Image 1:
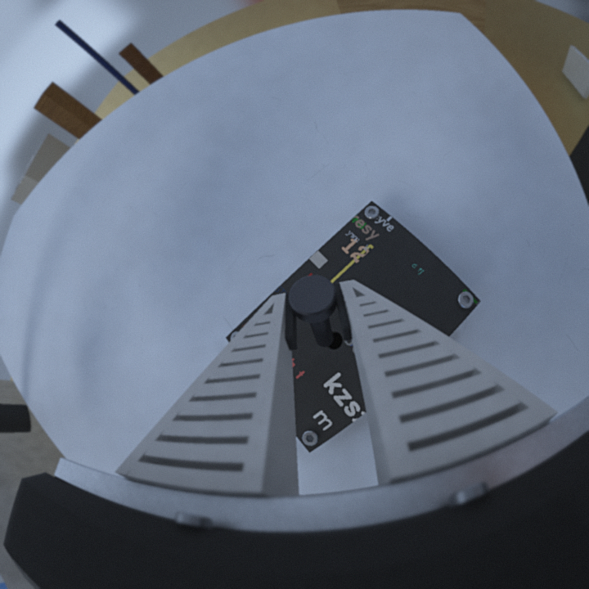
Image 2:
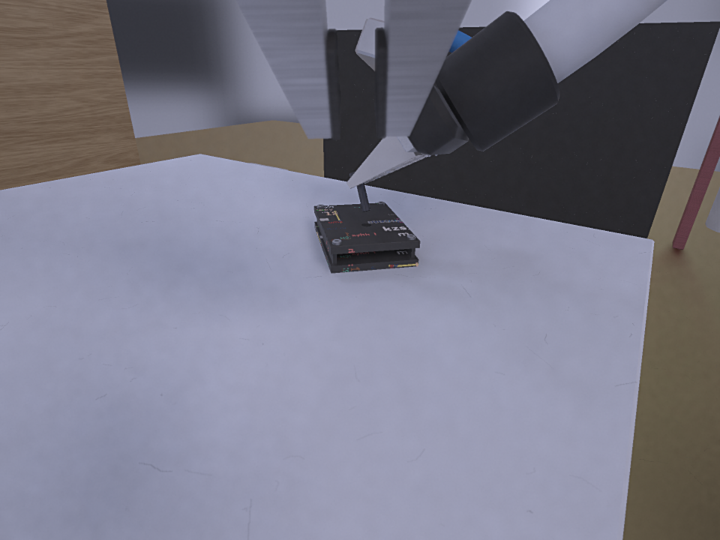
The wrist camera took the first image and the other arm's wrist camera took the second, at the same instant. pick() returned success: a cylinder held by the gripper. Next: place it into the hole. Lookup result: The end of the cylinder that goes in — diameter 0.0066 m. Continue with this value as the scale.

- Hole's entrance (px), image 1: (333, 340)
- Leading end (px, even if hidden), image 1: (324, 339)
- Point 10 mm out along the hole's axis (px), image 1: (328, 338)
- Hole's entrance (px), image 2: (366, 225)
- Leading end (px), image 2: (366, 211)
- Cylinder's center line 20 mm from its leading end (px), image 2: (360, 186)
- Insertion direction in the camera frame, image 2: [-0.02, 0.89, 0.45]
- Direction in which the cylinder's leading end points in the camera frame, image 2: [0.23, 0.95, 0.21]
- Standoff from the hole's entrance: 12 mm
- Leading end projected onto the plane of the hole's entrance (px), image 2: (366, 225)
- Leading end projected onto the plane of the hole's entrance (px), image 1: (330, 341)
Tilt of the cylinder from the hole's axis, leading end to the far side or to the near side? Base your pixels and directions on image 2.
Near side
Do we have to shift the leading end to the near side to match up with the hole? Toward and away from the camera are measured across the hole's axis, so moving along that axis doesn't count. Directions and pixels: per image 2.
No
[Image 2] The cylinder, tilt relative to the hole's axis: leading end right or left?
Right
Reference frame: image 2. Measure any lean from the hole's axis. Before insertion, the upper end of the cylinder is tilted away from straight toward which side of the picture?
Left
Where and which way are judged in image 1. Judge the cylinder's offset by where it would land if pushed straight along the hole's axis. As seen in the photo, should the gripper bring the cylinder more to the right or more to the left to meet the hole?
It should bring it more to the right.
